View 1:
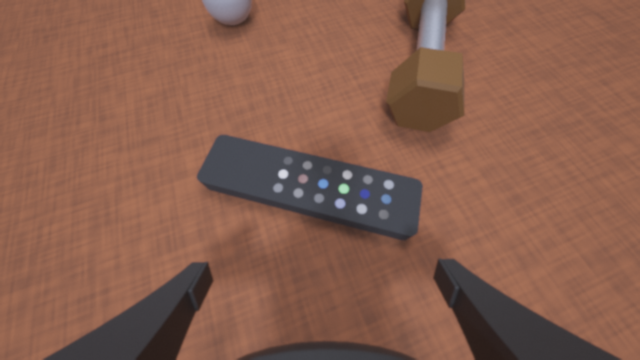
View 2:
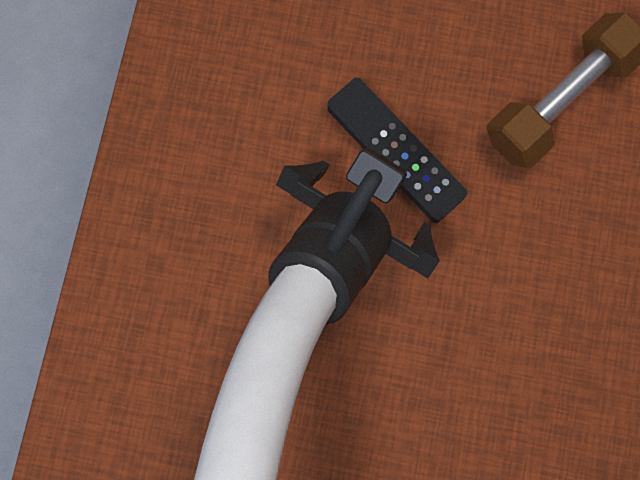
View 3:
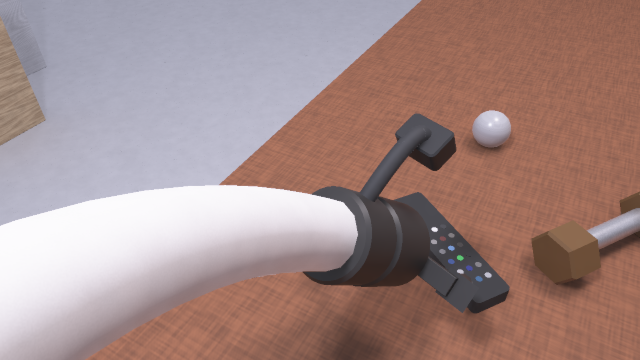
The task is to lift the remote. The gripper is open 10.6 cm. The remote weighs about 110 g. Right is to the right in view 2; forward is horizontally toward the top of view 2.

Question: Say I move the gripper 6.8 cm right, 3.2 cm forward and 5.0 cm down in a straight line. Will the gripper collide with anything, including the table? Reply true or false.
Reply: true
